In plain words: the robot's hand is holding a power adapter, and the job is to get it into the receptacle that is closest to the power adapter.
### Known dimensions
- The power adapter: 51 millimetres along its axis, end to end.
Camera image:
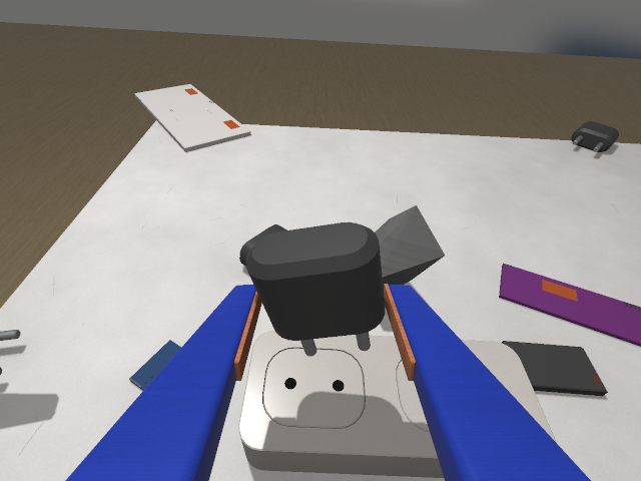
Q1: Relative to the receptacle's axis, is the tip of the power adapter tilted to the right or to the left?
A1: Right
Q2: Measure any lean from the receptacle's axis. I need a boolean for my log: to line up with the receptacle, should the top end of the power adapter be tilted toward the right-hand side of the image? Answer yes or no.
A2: yes
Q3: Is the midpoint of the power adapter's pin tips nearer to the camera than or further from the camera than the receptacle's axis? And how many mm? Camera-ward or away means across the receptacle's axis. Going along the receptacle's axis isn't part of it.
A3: 3 mm further
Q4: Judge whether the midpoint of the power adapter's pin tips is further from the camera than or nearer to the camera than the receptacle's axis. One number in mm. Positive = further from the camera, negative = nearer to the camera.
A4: 3
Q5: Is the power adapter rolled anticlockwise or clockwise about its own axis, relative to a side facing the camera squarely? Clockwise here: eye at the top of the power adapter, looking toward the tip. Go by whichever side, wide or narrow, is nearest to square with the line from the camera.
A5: Clockwise
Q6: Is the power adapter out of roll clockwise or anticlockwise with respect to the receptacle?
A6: Anticlockwise
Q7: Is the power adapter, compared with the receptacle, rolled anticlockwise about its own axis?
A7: Yes
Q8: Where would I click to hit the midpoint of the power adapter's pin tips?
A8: (337, 348)
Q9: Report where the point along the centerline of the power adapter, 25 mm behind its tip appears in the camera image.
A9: (325, 304)
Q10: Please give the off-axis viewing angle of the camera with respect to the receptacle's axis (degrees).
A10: 25
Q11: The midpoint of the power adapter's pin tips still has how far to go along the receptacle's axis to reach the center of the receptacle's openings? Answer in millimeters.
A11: 24 mm
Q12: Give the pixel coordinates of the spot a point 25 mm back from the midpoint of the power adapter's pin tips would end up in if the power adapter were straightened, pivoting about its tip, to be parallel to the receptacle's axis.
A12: (344, 306)
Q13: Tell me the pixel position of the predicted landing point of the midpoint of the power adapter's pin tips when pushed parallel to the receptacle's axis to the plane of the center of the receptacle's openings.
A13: (332, 380)
